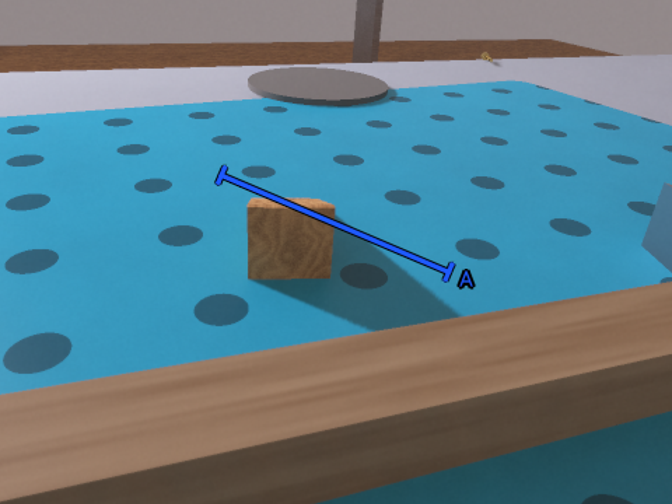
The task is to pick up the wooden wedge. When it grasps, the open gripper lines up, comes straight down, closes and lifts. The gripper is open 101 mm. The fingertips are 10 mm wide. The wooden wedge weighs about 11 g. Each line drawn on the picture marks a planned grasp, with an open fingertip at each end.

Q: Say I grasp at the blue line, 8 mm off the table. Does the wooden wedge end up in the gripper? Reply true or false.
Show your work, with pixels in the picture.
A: Open fingertips: (221, 175) and (448, 272)
Way in: clear.
The fingers overlap it by 9 mm from their tips.
They meet a corner or a slope.
That's too steep for friction to hold.
Answer: false
